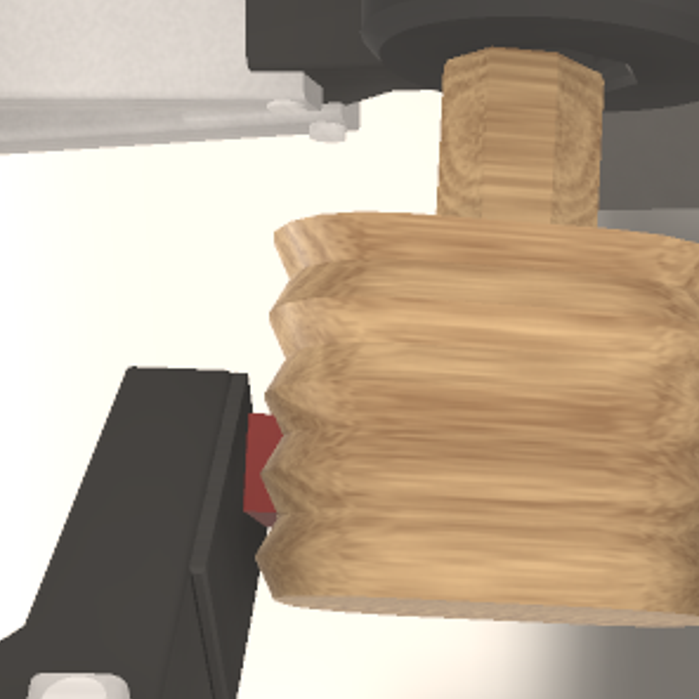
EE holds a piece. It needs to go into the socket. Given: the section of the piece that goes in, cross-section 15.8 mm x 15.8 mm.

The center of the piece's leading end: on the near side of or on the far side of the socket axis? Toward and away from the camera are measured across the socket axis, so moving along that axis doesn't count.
near side

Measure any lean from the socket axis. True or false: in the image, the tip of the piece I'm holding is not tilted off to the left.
True

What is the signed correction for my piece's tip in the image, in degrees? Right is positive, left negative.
-2°

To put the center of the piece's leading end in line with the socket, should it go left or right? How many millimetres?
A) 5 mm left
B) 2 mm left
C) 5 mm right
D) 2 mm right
D

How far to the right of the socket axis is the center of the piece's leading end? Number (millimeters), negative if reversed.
-2

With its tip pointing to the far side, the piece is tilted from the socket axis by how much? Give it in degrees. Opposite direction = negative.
7

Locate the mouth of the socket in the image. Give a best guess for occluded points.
(547, 72)

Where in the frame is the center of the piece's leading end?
(524, 78)

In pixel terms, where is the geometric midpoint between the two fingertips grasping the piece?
(498, 459)

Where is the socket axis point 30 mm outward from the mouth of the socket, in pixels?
(541, 368)

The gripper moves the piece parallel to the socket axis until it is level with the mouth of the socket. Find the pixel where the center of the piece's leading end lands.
(525, 67)

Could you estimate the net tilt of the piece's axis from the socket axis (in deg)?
7 deg
